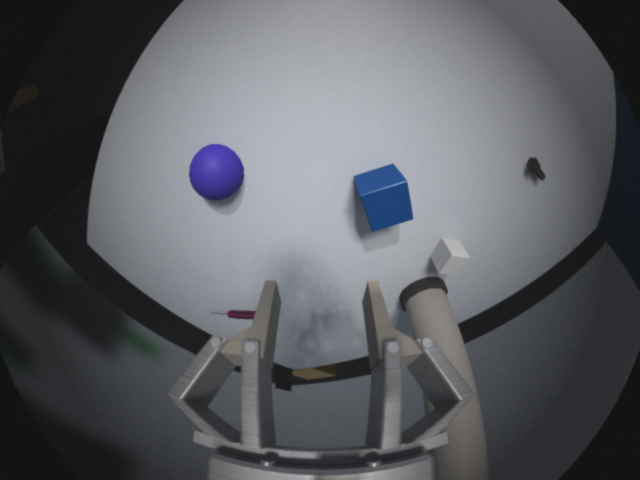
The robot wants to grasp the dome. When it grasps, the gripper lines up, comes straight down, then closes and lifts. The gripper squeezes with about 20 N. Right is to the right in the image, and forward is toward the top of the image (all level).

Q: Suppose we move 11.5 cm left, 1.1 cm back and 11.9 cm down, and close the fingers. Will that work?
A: No.
